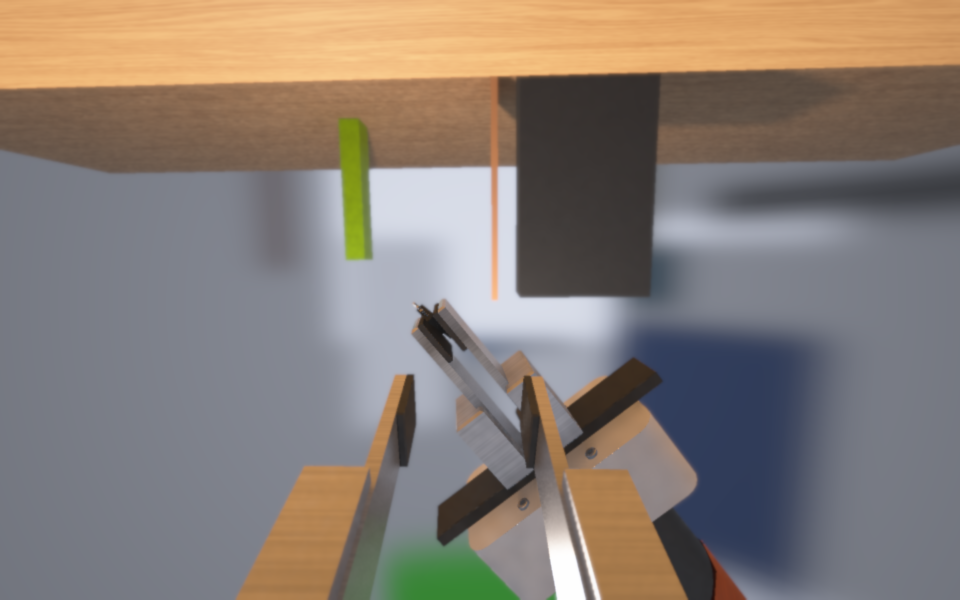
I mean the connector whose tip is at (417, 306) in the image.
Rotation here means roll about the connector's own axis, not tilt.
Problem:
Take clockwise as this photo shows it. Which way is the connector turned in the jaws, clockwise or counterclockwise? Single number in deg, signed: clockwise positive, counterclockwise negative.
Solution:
-12
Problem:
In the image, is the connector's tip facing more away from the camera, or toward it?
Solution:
Toward
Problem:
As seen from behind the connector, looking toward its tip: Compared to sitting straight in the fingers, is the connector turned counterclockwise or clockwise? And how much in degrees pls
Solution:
Clockwise, 12°
